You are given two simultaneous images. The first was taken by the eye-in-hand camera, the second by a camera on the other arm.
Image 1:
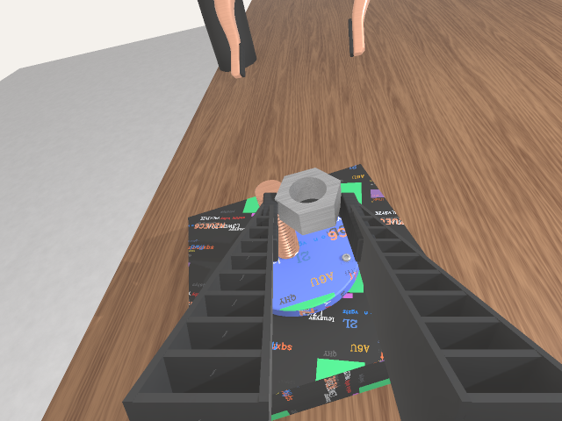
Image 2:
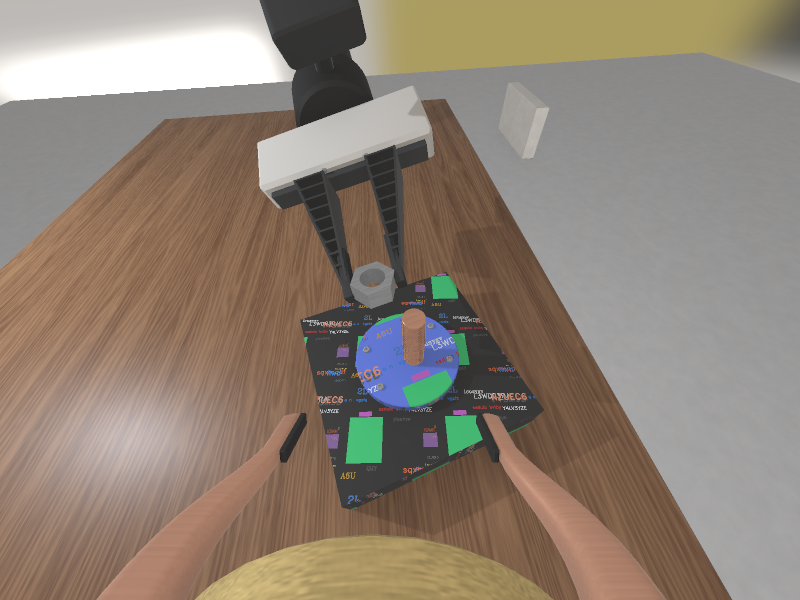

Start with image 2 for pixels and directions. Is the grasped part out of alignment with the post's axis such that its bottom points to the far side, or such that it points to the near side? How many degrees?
Near side, 1.2 deg

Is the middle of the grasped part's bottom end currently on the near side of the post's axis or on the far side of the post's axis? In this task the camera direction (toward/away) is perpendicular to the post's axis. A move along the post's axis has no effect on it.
Far side

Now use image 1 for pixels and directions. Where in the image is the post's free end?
x=268, y=188

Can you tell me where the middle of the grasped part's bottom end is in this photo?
x=310, y=211

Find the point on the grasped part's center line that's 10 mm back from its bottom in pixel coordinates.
x=308, y=195

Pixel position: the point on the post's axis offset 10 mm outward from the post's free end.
x=264, y=174

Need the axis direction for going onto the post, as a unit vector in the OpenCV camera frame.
[0.21, 0.70, 0.68]

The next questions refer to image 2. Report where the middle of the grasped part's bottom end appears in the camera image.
x=375, y=291

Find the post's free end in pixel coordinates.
x=413, y=317

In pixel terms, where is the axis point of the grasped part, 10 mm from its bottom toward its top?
x=373, y=281

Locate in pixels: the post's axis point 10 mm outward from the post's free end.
x=413, y=308

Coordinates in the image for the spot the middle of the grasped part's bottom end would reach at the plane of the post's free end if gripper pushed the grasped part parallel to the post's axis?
x=376, y=294

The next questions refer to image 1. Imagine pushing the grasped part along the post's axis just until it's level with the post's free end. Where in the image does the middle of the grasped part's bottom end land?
x=311, y=215
